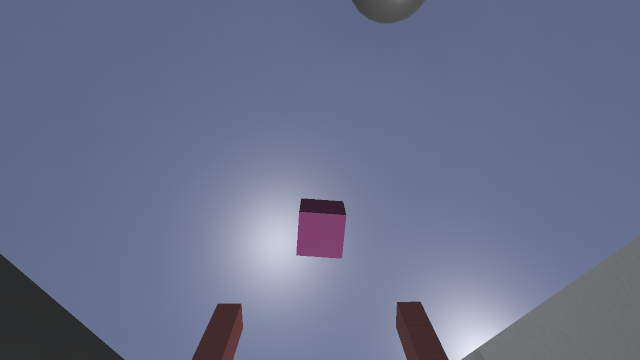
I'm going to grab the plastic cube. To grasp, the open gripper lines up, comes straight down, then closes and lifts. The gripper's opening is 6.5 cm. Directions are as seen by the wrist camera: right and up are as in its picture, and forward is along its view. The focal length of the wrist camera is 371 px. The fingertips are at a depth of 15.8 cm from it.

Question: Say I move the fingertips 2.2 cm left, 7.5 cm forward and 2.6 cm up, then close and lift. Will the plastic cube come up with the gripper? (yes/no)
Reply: no

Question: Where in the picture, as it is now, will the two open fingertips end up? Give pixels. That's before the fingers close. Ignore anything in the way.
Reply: (233, 229) and (337, 228)
